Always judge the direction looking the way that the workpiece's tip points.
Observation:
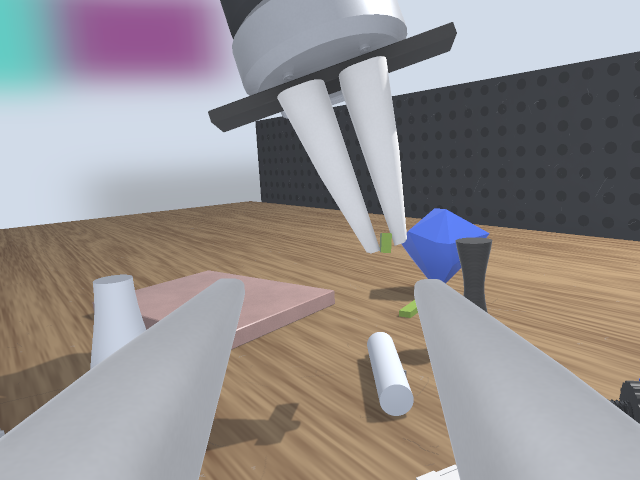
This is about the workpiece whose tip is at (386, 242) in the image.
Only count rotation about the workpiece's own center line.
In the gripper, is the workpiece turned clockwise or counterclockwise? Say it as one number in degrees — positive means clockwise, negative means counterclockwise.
-21
